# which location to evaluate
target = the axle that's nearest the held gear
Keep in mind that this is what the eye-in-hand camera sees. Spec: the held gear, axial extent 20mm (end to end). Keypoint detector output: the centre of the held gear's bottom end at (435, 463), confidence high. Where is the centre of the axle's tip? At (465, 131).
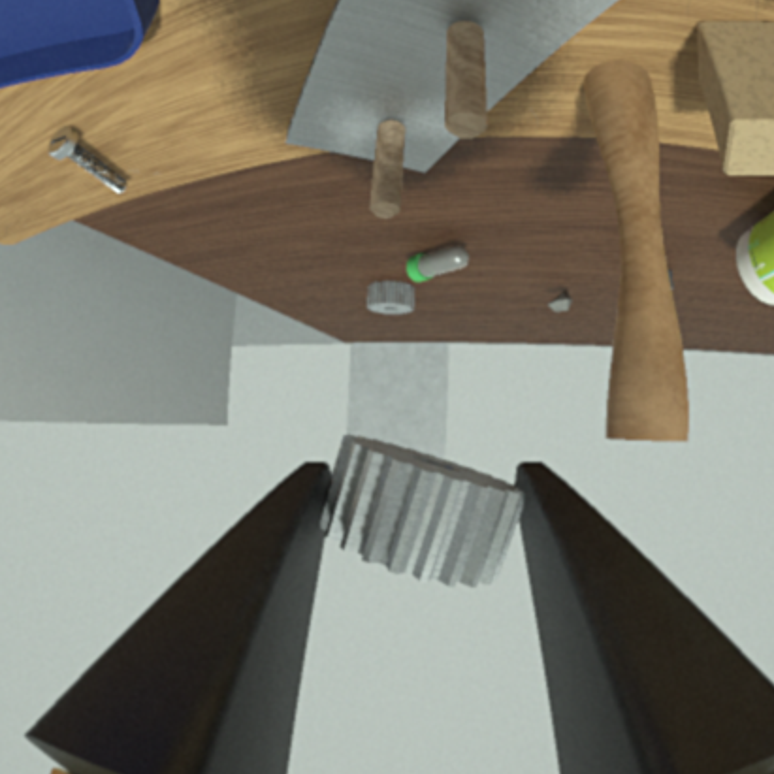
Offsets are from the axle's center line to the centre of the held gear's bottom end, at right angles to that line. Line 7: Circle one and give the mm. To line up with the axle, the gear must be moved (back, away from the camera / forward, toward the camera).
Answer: Forward, toward the camera, 2.5 mm
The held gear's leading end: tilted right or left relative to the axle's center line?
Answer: Right
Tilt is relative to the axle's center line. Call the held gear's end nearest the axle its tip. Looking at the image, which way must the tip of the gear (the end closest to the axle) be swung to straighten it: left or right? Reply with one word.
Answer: left
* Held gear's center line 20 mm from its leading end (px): (409, 545)
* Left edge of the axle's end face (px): (452, 130)
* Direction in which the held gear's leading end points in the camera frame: [0.30, -0.95, 0.03]
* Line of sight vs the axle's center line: 54.1 deg
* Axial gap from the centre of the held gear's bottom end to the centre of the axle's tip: 8.29 cm
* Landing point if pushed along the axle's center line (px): (446, 136)
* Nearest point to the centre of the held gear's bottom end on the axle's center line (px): (458, 465)
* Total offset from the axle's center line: 0.57 cm
